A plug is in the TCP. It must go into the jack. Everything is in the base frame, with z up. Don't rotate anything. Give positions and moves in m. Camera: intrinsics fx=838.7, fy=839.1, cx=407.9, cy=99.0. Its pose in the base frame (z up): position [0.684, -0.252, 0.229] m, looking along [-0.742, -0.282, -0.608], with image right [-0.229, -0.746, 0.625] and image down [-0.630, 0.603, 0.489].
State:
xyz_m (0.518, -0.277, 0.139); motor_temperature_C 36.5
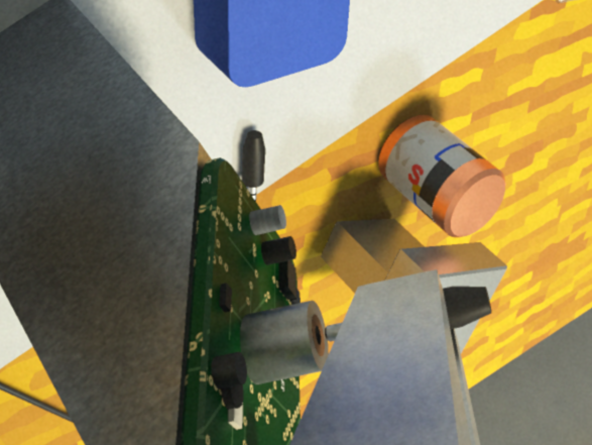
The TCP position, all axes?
(0.518, -0.277, 0.139)
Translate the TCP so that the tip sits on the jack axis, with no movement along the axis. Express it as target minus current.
(0.000, 0.000, 0.000)
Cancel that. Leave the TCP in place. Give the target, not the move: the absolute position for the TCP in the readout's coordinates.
(0.518, -0.277, 0.139)
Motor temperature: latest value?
36.5 C
